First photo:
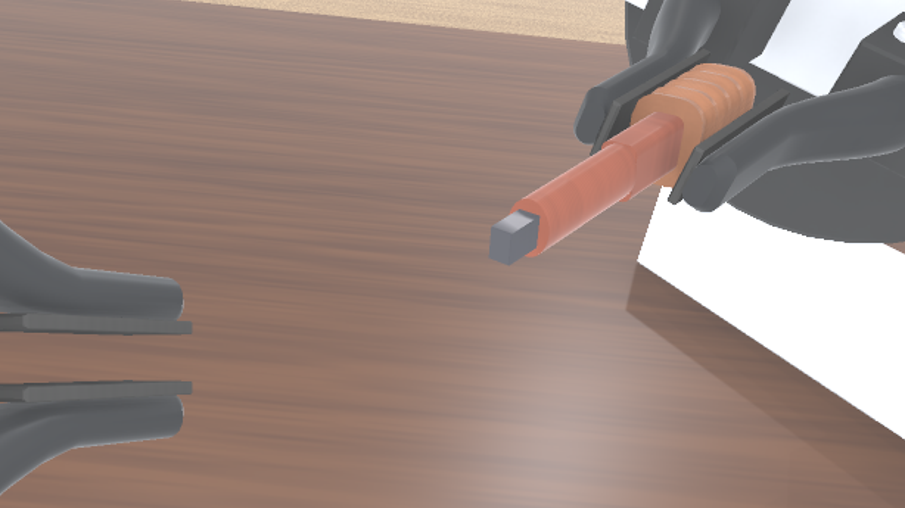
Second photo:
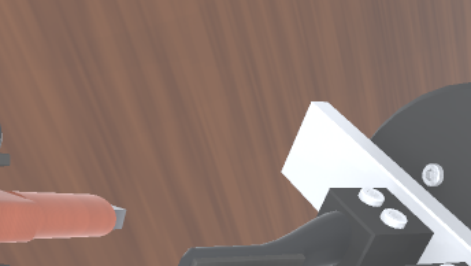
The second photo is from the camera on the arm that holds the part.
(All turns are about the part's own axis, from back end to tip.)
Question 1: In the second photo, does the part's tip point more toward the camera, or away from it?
away

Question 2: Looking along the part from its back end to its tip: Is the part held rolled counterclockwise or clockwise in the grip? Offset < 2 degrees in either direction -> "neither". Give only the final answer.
clockwise

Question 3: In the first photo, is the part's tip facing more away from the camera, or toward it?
toward
